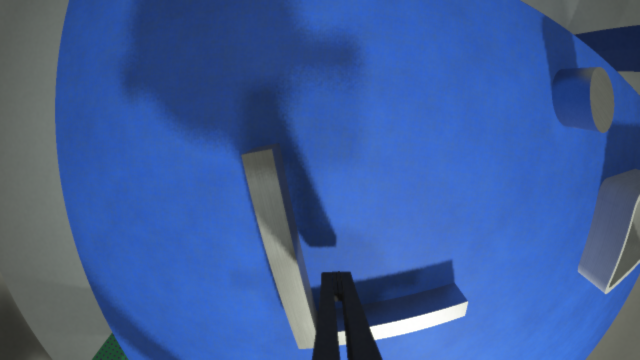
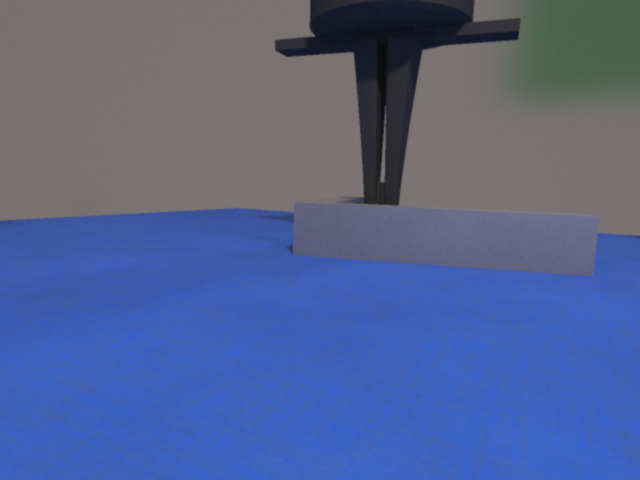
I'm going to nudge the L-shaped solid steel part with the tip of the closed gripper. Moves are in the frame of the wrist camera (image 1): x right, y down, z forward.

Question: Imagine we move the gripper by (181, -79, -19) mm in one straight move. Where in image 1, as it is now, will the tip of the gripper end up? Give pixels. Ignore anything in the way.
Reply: (572, 149)

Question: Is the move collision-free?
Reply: Yes.
